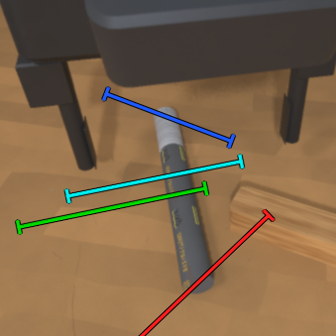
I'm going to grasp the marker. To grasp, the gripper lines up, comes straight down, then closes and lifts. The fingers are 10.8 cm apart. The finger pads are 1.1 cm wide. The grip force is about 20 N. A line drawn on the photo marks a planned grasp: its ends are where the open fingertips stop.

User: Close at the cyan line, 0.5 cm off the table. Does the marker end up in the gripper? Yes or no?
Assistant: Yes
